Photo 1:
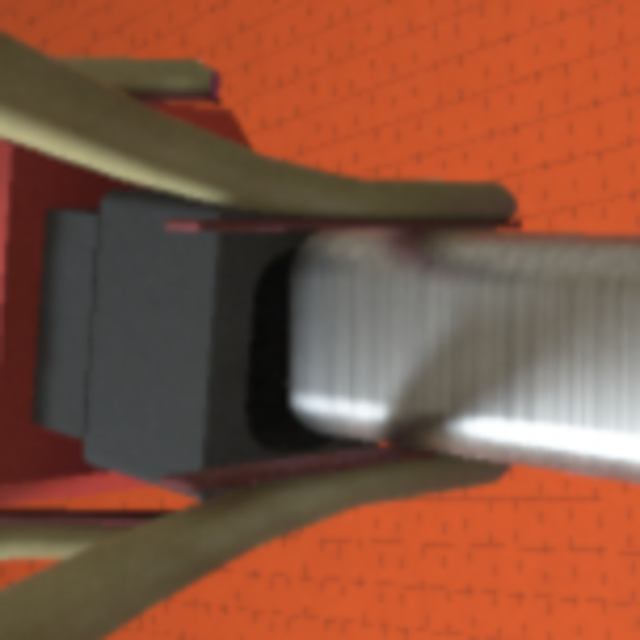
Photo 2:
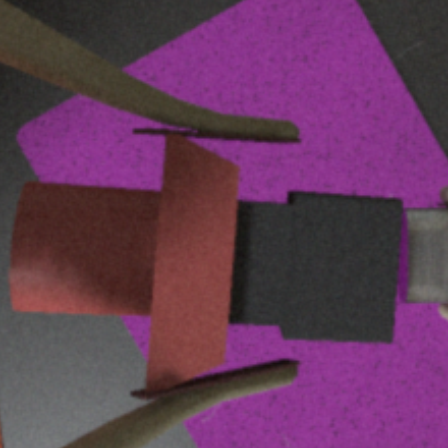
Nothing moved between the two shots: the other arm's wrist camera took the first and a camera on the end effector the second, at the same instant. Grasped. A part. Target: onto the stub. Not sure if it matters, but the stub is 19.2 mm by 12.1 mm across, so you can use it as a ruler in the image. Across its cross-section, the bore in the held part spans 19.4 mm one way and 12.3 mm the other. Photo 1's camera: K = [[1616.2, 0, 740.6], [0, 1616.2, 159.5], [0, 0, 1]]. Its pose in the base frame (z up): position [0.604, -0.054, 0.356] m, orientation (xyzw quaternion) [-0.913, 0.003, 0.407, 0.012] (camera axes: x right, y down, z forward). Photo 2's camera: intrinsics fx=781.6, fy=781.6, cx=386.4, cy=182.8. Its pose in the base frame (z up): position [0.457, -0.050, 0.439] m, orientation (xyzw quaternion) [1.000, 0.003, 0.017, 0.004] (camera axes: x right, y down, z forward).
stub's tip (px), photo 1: (345, 329)
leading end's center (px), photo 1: (304, 349)
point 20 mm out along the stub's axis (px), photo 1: (228, 318)
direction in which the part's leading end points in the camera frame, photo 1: [0.78, 0.06, -0.63]
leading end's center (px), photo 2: (388, 266)
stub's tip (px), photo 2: (402, 255)
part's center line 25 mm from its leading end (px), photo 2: (260, 259)
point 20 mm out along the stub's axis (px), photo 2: (303, 256)
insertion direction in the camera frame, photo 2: [0.99, 0.01, 0.16]
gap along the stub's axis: 3.3 mm
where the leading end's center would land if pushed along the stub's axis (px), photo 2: (404, 266)
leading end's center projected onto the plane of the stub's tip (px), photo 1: (325, 352)
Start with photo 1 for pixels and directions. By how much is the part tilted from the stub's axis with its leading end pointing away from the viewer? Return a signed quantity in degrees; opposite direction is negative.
2
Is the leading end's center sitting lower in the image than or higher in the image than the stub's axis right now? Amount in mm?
2.3 mm lower
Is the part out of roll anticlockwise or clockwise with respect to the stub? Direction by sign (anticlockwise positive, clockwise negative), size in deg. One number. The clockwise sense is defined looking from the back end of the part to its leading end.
1
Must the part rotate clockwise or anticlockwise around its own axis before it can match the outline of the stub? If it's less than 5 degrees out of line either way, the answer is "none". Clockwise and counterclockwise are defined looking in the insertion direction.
none
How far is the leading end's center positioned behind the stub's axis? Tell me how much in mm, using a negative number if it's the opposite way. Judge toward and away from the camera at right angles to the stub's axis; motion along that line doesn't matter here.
-1.9
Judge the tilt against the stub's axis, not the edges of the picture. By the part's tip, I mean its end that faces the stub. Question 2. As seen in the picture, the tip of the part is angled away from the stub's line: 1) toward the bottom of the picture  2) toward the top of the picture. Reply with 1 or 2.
1
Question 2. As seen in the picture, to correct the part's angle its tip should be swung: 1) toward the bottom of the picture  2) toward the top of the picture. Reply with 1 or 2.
2
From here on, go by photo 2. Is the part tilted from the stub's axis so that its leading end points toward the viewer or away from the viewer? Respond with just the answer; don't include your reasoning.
away
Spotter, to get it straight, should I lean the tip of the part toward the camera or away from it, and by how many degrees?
Toward the camera, 2°
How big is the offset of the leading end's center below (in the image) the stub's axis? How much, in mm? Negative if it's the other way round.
2.2
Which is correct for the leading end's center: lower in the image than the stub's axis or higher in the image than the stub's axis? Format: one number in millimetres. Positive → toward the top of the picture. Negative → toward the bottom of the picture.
-2.2
